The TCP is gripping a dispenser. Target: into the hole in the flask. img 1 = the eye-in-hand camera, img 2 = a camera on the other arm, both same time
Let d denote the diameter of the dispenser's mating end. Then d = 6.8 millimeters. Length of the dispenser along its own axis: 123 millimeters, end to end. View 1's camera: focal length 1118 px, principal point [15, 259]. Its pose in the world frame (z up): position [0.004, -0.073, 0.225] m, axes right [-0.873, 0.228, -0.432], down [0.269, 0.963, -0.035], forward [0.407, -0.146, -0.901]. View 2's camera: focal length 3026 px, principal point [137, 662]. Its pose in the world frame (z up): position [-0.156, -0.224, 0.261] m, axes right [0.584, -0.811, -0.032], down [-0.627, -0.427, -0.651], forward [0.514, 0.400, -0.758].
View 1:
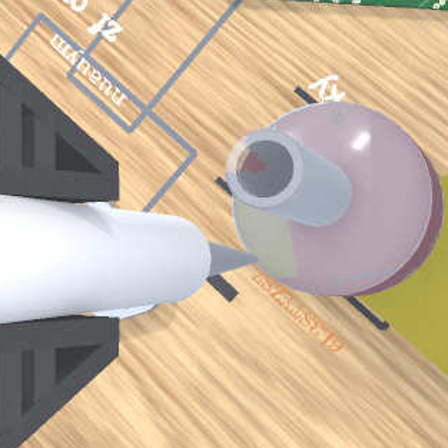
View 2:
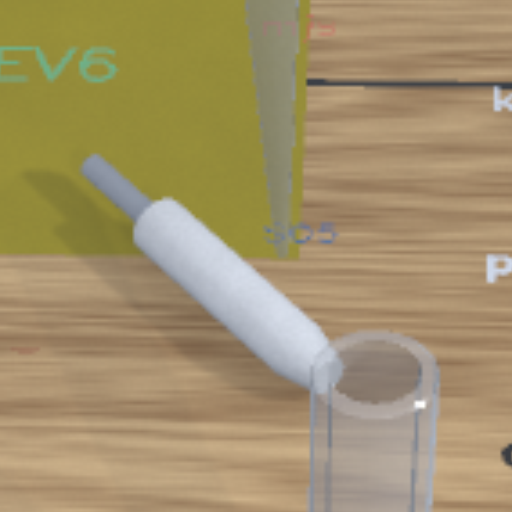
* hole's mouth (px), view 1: [264, 168]
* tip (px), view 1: [254, 259]
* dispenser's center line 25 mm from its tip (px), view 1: [214, 259]
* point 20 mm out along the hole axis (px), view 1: [233, 154]
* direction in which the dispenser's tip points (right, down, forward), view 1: [0.42, 0.00, 0.91]
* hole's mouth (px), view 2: [375, 371]
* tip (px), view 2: [282, 253]
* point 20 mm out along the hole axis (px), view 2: [381, 226]
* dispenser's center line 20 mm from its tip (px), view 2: [276, 102]
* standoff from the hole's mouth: 6.1 mm
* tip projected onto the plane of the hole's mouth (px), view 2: [282, 296]
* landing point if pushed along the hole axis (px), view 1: [263, 260]

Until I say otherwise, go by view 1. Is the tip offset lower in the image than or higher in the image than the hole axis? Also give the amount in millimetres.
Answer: 15.1 mm lower

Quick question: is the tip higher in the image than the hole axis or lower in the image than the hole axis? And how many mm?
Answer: 15.1 mm lower

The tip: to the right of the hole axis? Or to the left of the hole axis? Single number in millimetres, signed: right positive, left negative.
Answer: -0.4

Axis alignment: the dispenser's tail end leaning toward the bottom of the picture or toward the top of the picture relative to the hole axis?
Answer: down

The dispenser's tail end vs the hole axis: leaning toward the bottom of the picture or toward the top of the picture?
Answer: down

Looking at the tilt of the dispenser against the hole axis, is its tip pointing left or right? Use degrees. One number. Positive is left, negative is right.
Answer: 1

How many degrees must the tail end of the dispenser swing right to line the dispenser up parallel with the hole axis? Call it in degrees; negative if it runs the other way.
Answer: -1

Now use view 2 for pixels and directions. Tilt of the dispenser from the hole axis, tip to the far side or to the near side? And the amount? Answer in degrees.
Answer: 1° to the near side

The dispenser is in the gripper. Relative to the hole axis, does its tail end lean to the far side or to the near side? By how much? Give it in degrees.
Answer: 1° to the far side
